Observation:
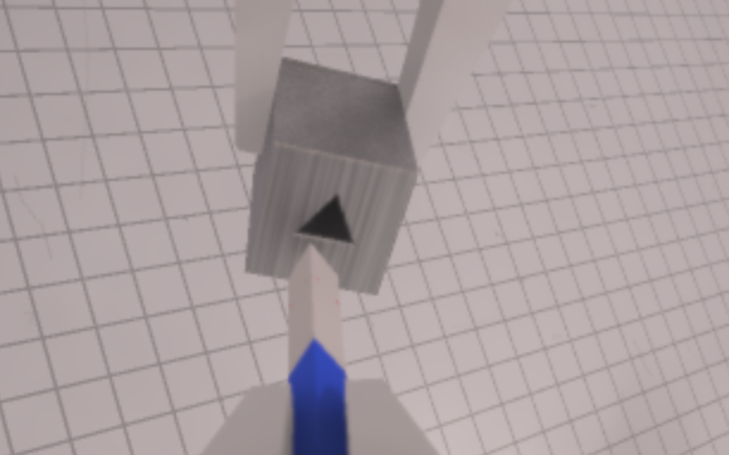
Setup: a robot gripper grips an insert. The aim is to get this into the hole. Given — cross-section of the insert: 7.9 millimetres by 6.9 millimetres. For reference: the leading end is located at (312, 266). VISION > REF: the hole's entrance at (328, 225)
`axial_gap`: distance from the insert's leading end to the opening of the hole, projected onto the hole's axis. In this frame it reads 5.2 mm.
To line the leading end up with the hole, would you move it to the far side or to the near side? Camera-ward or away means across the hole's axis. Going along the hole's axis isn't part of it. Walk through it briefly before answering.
Leading end at (312, 266), hole at (328, 225)
Gap along the axis ≈ 5.2 mm
Pushed straight in, it lands at (311, 247)
Its miss has a component of 21.5 px to the far side
Scale that way ≈ 5.21 px/mm
Offset = 21.5 / 5.21 = 4.1 mm
=> Near side
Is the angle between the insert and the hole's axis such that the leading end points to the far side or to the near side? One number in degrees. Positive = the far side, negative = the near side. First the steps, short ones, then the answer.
Leading end at (312, 266)
30 mm back along its center line: (318, 404)
If it were straight, that would be at (315, 400)
The difference has a component of 4.8 px to the far side
At about 5.52 px/mm, that's 4.8 / 5.52 = 0.9 mm
Its rear end leans asin(0.9 / 30) = 2° that way, so its leading end points to the near side
=> -2
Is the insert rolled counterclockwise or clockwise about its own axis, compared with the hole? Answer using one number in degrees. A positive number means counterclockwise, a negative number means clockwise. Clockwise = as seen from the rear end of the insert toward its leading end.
16
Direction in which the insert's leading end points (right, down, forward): [-0.09, -0.64, 0.76]
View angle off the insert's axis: 37 degrees
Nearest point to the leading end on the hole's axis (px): (329, 243)
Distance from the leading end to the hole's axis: 5.0 mm
